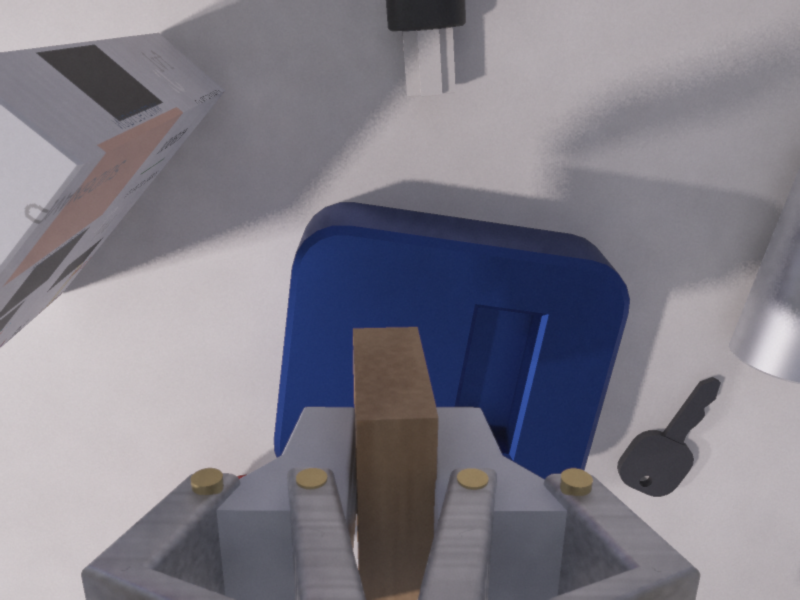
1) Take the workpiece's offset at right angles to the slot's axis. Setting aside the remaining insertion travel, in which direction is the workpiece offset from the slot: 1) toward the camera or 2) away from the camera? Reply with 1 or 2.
1

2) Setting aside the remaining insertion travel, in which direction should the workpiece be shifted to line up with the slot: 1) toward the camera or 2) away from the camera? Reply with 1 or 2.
2

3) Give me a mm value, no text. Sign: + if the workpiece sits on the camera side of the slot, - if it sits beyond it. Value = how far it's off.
19.9

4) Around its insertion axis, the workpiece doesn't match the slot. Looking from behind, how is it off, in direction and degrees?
Counter-clockwise by 8°

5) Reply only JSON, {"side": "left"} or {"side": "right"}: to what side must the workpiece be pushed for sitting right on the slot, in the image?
{"side": "right"}

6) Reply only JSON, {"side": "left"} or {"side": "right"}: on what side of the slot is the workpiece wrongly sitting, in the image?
{"side": "left"}

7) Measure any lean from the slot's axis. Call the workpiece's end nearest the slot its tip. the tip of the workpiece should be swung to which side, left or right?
right

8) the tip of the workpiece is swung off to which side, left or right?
left

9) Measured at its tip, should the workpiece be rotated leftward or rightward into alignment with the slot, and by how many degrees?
Rightward, 4°
